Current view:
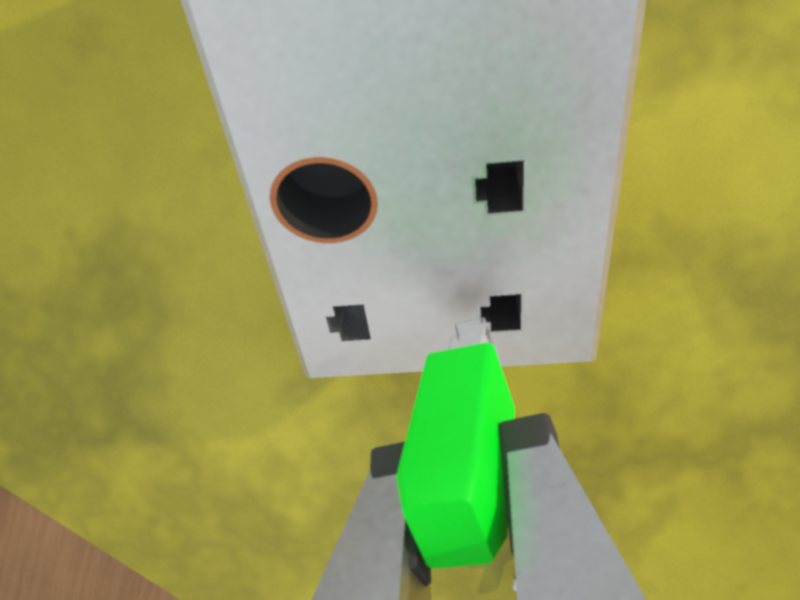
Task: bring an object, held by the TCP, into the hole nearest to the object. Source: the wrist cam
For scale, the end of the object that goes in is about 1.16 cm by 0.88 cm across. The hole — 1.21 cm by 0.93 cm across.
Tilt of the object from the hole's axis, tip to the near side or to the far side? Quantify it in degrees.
Far side, 16 degrees
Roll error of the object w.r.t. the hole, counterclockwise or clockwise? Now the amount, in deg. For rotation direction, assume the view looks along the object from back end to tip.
Counterclockwise, 15 degrees
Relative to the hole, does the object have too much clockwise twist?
No.
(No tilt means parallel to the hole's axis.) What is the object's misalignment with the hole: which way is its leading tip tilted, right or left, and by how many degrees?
Right, 7 degrees
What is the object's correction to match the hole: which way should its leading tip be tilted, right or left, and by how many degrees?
Left, 7 degrees
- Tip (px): [477, 341]
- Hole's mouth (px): [505, 313]
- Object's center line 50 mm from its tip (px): [451, 512]
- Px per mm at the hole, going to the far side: 3.0
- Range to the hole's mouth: 16.4 cm
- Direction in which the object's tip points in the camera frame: [0.18, -0.52, 0.84]
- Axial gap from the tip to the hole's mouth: 8 mm
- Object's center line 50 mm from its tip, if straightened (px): [495, 559]
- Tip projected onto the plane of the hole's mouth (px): [475, 314]
